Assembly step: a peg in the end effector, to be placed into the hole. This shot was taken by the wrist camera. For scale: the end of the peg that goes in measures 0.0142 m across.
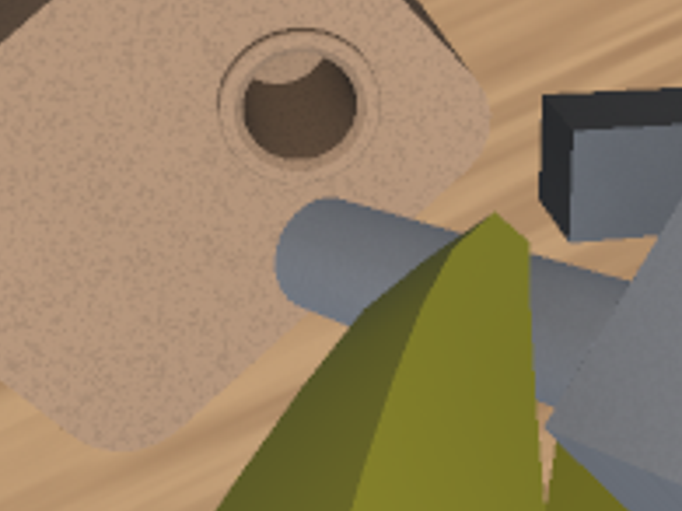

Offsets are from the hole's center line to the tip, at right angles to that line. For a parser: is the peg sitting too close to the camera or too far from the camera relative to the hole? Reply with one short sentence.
It is too far from the camera.
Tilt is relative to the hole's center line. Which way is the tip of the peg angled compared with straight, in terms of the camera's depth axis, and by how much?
Away from the camera, 2°
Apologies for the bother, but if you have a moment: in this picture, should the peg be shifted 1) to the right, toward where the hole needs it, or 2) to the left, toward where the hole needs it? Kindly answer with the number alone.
1
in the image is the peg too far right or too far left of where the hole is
too far left
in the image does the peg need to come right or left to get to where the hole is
right
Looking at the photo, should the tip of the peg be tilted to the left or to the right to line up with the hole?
To the right.
